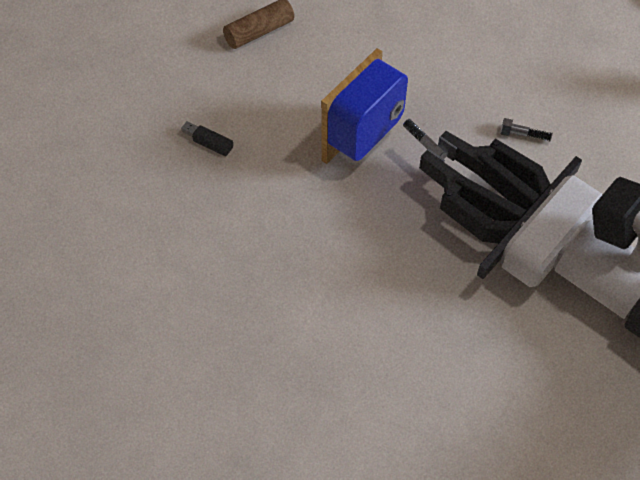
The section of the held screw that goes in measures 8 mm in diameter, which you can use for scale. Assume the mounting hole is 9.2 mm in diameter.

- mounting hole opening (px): [397, 110]
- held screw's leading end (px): [406, 122]
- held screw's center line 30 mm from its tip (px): [433, 148]
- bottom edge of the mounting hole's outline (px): [394, 115]
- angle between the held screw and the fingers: 9.1 deg
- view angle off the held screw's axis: 69.8 deg
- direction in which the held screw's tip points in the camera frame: [-0.65, -0.69, 0.32]
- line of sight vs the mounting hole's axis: 70.2 deg
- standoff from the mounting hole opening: 11.1 mm
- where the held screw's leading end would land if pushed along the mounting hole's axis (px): [394, 114]
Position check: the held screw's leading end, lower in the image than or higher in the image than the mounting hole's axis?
lower
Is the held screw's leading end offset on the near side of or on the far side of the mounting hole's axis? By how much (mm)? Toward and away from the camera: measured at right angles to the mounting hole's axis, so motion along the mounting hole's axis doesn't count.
Can't tell exactly from this view: probably between 7.0 mm to the near side and 3.0 mm to the far side. A closer look or another angle would help.
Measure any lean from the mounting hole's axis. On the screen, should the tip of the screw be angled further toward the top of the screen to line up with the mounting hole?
No
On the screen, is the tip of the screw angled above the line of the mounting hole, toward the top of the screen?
Yes
